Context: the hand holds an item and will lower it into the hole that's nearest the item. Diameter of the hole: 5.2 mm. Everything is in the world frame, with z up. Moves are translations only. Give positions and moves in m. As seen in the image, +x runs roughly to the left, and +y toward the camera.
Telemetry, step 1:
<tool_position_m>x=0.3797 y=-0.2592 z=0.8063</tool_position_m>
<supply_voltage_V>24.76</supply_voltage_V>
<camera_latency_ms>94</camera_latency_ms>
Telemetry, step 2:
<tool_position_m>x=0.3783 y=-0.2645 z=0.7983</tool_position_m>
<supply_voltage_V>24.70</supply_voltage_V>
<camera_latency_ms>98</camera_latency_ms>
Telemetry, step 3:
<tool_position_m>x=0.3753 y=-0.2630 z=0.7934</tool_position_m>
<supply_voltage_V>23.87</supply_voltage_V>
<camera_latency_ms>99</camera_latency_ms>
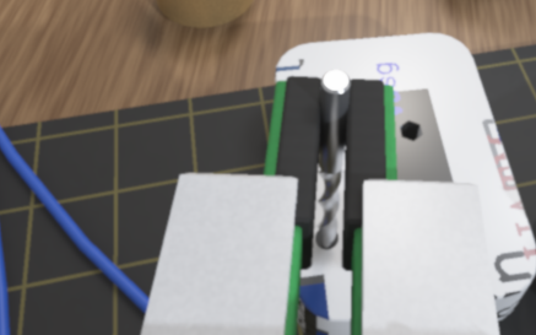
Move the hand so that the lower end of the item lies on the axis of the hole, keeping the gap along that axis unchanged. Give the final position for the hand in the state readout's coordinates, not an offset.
x=0.3752 y=-0.2630 z=0.7934
